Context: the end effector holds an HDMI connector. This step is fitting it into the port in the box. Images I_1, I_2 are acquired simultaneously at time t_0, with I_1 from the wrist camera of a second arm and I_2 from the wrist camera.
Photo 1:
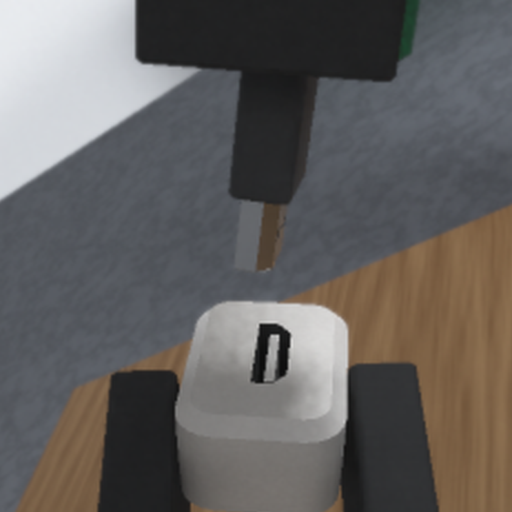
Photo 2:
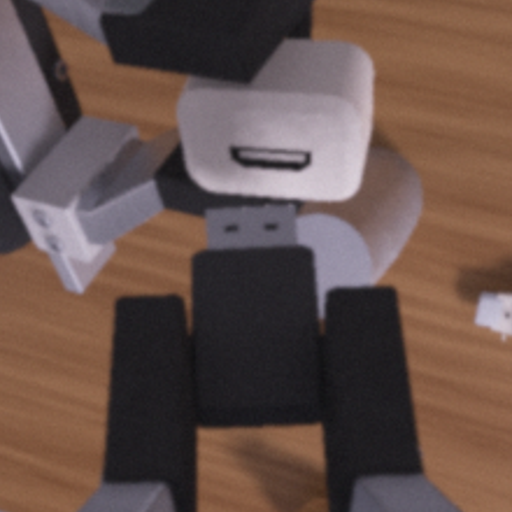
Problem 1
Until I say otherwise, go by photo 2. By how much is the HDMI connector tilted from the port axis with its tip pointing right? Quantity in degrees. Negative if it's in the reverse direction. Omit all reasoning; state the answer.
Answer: -15
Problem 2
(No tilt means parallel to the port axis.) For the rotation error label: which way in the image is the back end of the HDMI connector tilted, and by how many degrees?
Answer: Right, 15°
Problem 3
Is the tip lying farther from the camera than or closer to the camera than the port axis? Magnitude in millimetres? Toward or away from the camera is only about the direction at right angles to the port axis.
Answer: Closer, 1.7 mm
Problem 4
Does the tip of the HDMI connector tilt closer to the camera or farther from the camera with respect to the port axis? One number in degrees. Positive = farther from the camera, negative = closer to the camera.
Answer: -1
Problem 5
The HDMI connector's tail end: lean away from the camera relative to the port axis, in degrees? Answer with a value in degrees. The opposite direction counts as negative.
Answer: 1
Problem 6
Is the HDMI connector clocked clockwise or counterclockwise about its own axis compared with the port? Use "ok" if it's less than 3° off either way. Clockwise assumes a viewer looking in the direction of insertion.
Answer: Clockwise
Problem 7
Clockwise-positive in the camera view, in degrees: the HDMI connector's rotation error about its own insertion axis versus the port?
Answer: 4°
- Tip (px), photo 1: (259, 257)
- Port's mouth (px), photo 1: (272, 352)
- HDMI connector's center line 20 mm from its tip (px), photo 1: (280, 94)
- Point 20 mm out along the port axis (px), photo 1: (274, 223)
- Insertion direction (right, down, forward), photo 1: [0.02, 0.75, 0.66]
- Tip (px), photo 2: (250, 215)
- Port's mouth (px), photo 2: (270, 159)
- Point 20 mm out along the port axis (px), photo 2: (245, 245)
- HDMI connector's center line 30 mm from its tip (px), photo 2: (257, 379)
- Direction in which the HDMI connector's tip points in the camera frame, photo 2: [-0.01, -0.87, 0.49]
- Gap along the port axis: 15.1 mm
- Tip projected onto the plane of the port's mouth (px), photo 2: (269, 151)
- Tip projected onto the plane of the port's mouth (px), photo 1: (259, 351)
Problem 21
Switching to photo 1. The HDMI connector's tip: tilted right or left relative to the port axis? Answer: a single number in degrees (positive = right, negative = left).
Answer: -6
